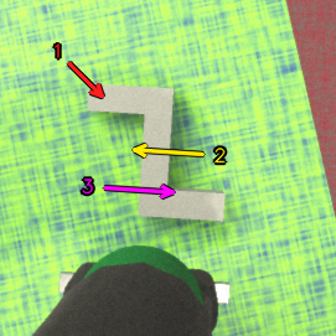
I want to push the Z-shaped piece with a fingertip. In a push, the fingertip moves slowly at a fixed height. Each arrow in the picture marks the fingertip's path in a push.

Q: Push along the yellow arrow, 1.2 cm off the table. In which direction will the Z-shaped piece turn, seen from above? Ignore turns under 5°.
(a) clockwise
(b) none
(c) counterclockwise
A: b
